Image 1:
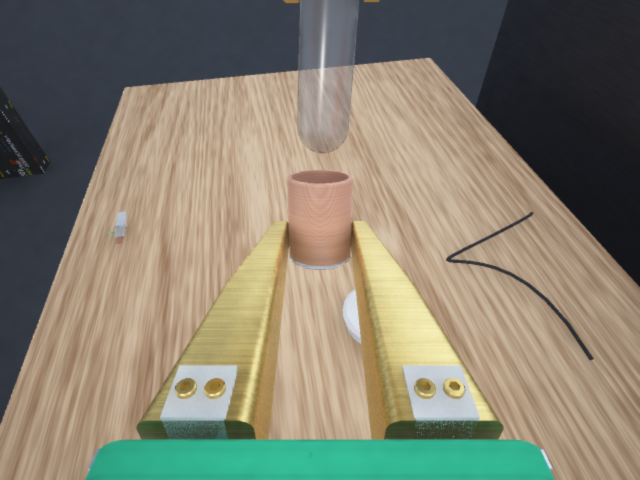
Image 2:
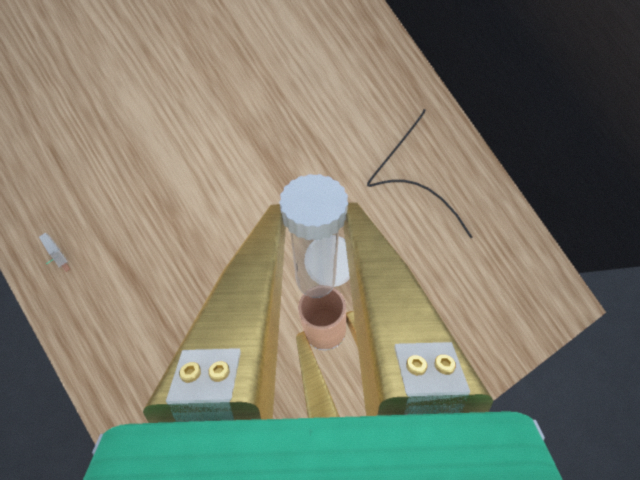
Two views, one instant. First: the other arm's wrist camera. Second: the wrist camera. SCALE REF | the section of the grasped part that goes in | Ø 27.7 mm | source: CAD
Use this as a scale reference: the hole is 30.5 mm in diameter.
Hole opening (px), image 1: (319, 176)
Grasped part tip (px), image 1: (321, 152)
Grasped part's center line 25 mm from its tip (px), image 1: (324, 103)
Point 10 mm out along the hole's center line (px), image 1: (319, 157)
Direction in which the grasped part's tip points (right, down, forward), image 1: [-0.05, 0.92, 0.39]
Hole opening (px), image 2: (321, 306)
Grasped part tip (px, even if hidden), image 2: (316, 287)
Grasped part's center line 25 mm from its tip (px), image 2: (315, 269)
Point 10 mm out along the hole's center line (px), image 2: (321, 300)
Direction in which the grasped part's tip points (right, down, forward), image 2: [0.00, 0.57, 0.82]
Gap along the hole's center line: 10.7 mm
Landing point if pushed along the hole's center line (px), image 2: (317, 293)
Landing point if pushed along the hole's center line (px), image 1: (321, 172)

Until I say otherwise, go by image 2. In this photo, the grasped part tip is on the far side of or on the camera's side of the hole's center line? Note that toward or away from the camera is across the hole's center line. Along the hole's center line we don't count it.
Far side

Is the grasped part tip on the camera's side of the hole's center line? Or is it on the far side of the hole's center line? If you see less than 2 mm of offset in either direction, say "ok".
Far side

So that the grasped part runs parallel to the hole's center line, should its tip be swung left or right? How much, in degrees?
3 degrees right

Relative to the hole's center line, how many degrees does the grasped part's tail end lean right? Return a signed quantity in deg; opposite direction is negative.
3

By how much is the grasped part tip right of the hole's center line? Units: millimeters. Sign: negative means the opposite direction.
-2.2

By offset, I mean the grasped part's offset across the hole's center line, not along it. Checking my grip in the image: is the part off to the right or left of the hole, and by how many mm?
Left, 2.2 mm
